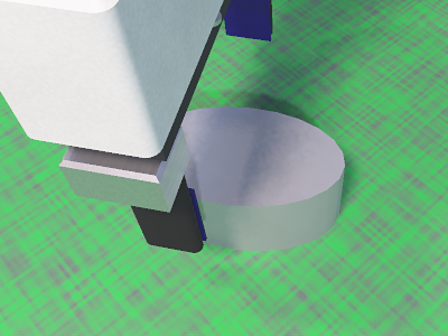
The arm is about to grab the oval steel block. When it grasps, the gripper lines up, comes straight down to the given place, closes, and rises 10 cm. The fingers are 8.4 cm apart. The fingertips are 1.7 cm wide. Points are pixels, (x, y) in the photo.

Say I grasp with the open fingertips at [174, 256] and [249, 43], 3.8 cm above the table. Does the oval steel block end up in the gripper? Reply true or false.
false
